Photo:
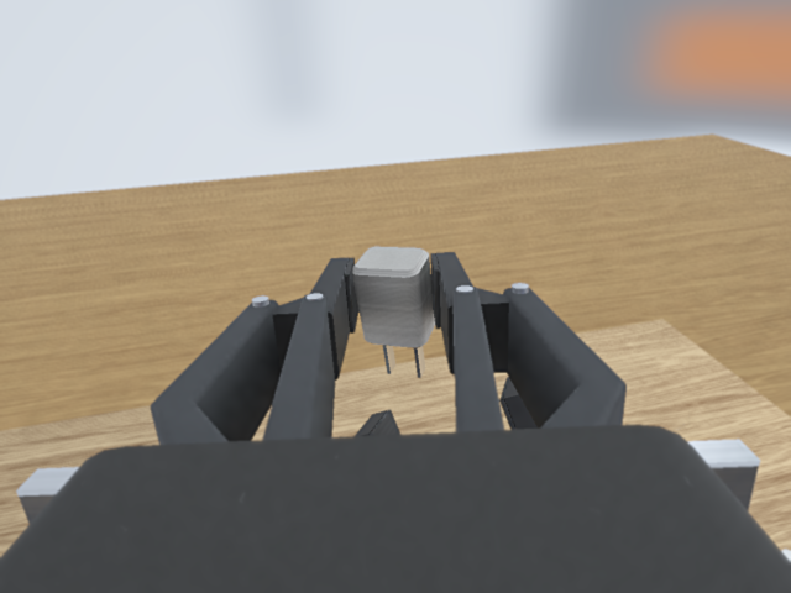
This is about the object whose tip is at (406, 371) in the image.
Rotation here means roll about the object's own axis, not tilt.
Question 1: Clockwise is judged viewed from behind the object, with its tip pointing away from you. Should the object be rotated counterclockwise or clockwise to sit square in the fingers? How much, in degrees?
counterclockwise, 19.0°
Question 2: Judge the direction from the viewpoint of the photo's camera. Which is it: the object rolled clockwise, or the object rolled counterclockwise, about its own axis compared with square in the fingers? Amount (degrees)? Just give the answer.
clockwise, 19.0°
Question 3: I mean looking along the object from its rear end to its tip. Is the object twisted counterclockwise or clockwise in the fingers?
clockwise
